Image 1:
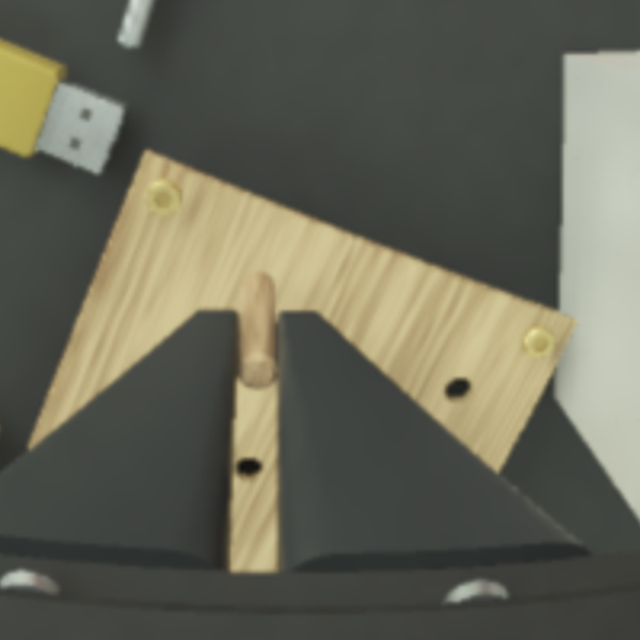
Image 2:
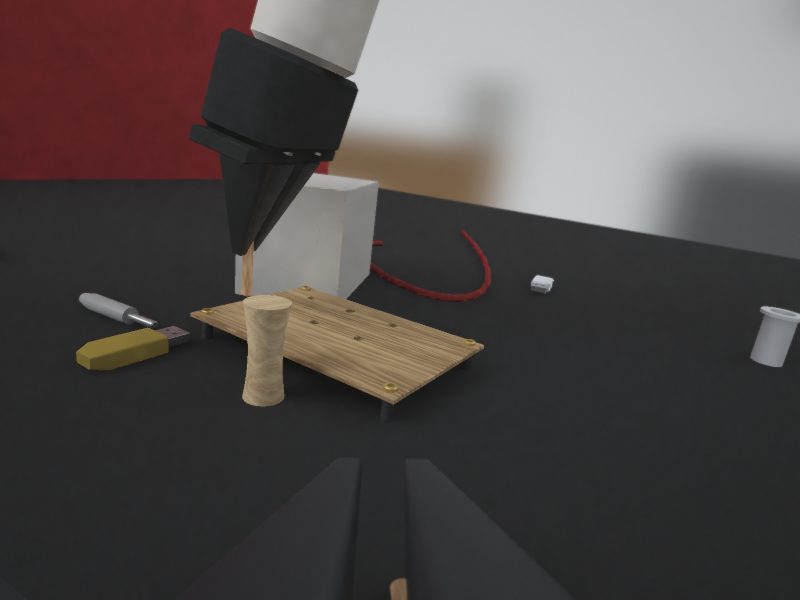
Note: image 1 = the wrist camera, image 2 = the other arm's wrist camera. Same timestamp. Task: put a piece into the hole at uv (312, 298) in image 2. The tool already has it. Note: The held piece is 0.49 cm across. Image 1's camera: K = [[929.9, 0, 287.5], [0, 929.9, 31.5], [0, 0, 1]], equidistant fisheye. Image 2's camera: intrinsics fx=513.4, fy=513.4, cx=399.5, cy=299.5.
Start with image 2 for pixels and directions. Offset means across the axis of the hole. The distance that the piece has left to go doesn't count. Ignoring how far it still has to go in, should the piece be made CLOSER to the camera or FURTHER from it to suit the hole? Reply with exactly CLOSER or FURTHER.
FURTHER

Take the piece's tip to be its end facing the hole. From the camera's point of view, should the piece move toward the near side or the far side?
Toward the far side.

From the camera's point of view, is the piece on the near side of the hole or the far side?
The near side.

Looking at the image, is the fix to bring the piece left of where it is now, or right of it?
The fix is to bring it right.

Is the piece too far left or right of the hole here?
left
